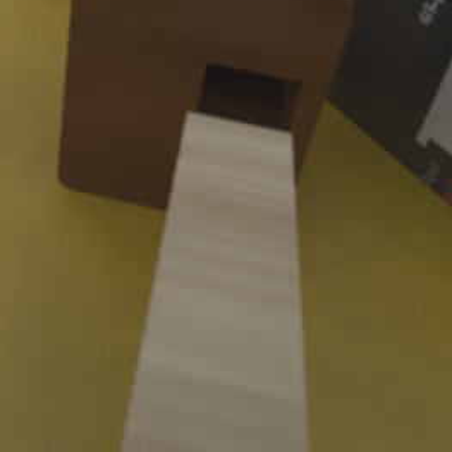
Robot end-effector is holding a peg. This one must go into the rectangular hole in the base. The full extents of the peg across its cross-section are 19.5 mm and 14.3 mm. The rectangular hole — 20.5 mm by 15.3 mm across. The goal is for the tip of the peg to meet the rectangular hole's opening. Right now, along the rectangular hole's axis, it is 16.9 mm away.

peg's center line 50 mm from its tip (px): (211, 403)

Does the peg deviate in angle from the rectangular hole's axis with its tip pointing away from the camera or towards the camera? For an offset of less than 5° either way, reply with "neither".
neither
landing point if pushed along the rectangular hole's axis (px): (236, 99)
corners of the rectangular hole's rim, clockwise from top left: (206, 63), (303, 83), (285, 139), (194, 120)

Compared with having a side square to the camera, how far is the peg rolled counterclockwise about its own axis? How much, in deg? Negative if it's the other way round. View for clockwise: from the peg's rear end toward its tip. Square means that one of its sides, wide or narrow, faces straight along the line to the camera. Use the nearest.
-8

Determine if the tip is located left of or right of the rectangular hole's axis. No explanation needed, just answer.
left

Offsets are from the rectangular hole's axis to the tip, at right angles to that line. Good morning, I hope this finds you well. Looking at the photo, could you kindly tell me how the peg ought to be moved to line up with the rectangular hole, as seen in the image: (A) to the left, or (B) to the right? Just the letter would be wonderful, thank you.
B

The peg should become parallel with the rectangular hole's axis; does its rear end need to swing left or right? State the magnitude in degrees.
0°
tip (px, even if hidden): (231, 148)
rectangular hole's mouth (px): (247, 102)
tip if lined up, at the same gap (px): (244, 151)
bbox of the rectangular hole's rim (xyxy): [194, 63, 303, 139]
